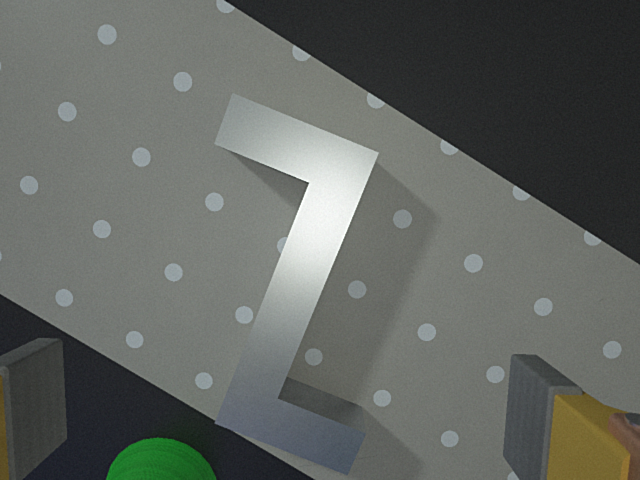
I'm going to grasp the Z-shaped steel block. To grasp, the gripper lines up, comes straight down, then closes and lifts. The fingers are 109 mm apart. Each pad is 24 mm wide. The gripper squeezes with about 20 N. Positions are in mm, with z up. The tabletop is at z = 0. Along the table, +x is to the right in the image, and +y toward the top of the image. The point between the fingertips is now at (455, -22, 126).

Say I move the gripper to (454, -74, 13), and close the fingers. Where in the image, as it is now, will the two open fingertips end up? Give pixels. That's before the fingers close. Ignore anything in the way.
(211, 374) and (404, 381)

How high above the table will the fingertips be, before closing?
13 mm

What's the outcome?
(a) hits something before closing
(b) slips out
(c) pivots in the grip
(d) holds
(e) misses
c

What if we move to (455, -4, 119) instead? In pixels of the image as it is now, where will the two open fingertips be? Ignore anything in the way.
(79, 311) and (496, 325)

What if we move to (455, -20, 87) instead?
(143, 327) and (454, 338)

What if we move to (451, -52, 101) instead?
(115, 437) and (450, 450)

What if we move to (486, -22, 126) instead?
(187, 391) and (633, 407)

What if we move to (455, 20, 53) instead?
(177, 212) and (430, 219)

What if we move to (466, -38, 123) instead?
(119, 443) and (542, 460)

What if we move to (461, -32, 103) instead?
(137, 382) and (489, 395)
